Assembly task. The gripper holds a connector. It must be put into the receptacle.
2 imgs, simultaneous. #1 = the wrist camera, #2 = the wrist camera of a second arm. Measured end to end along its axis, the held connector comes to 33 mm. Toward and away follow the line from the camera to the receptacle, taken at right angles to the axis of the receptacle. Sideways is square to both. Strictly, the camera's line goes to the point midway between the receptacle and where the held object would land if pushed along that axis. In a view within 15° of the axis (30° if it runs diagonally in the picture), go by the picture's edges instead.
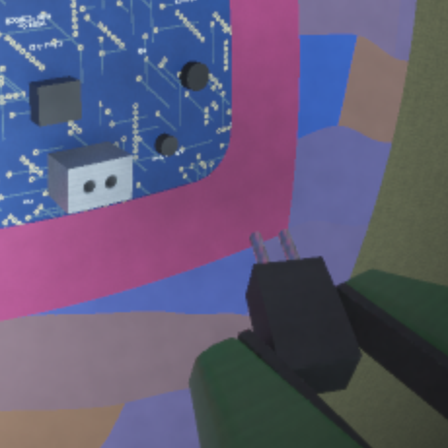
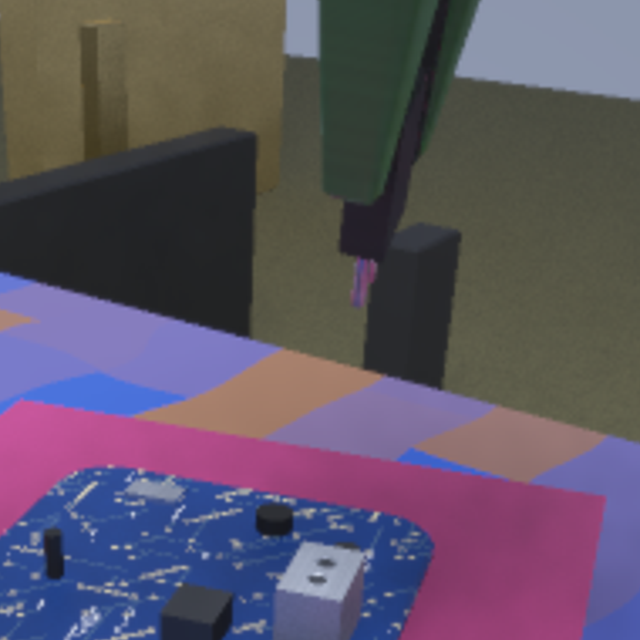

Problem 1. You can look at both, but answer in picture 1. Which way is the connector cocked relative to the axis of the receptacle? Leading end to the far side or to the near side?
far side
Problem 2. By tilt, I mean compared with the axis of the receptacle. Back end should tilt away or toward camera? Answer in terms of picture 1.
away
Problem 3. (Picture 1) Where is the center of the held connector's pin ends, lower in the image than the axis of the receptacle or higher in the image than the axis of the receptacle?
higher
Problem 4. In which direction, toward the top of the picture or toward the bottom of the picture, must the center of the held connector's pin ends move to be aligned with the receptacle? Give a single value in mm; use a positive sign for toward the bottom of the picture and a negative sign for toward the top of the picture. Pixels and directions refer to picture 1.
8.5
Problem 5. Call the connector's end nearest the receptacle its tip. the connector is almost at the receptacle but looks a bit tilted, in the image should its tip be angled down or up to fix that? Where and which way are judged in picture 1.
its tip should be angled down.
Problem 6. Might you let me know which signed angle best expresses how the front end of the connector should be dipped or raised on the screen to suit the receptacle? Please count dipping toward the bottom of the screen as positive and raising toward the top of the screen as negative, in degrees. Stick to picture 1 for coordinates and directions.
+23°
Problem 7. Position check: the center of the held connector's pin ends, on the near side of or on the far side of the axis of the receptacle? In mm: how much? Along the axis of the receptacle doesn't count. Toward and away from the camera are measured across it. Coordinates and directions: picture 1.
far side, 10.0 mm
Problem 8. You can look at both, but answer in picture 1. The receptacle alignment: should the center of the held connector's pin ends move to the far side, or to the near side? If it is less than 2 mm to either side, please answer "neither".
near side
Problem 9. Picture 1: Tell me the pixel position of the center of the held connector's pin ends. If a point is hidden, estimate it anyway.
[269, 235]
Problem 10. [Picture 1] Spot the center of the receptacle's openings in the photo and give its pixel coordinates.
[101, 184]
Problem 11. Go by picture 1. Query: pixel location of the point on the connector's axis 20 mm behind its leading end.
[296, 315]
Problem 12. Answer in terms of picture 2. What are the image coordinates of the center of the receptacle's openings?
[322, 570]
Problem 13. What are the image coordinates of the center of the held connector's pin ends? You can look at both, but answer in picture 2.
[363, 289]
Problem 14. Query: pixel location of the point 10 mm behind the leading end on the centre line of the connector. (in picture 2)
[371, 236]
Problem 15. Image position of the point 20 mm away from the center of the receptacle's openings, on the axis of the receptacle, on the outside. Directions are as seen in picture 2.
[331, 447]
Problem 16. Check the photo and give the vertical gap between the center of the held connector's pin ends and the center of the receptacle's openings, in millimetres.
38.8 mm
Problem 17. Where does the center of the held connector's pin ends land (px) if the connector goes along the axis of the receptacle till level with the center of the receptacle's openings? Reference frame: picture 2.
[343, 530]
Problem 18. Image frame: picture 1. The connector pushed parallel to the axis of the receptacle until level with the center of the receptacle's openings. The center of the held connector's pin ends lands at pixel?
[154, 170]
